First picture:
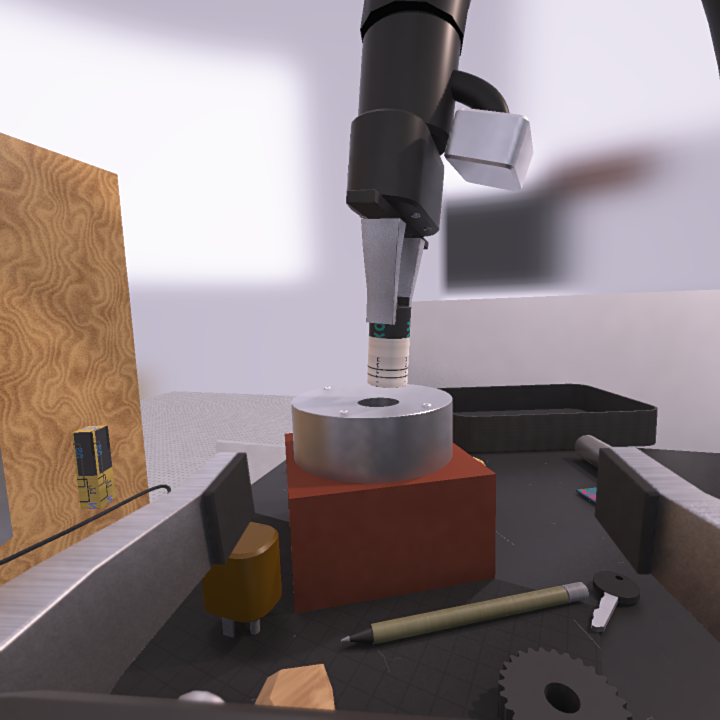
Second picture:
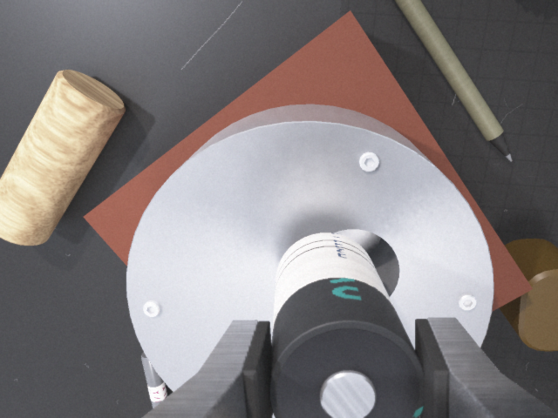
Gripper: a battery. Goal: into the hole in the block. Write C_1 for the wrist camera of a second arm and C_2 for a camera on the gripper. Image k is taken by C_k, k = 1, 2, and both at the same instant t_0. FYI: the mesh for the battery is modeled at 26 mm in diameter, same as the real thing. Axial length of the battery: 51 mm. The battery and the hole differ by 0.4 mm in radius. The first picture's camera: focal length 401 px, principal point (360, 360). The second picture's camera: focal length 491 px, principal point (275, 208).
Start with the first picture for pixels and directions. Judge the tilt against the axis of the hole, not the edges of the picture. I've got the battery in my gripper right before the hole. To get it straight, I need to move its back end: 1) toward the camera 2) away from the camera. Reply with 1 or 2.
2
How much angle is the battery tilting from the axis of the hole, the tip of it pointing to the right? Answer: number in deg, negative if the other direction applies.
-4
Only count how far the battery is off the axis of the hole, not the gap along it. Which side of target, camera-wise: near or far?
Far.
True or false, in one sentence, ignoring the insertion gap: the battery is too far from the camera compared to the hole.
True, it is too far from the camera.
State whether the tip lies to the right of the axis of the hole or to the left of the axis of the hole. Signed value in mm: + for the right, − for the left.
+5.9
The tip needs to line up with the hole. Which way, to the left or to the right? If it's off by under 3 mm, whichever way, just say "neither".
Left
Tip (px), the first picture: (387, 383)
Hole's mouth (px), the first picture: (378, 402)
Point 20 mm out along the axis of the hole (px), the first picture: (377, 371)
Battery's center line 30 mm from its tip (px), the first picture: (389, 337)
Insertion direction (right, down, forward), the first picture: [0.03, 0.99, 0.12]
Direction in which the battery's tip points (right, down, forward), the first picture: [-0.03, 0.98, 0.19]
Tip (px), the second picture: (325, 279)
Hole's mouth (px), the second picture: (352, 272)
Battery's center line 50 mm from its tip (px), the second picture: (347, 393)
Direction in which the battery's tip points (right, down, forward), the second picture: [0.03, -0.24, 0.97]
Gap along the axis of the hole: 10.9 mm
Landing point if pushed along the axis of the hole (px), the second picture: (324, 262)
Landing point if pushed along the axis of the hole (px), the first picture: (387, 399)
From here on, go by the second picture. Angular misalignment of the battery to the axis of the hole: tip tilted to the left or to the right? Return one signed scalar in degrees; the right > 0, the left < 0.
-3
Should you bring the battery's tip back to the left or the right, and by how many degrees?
The right, 3°
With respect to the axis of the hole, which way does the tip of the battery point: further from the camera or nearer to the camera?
Further
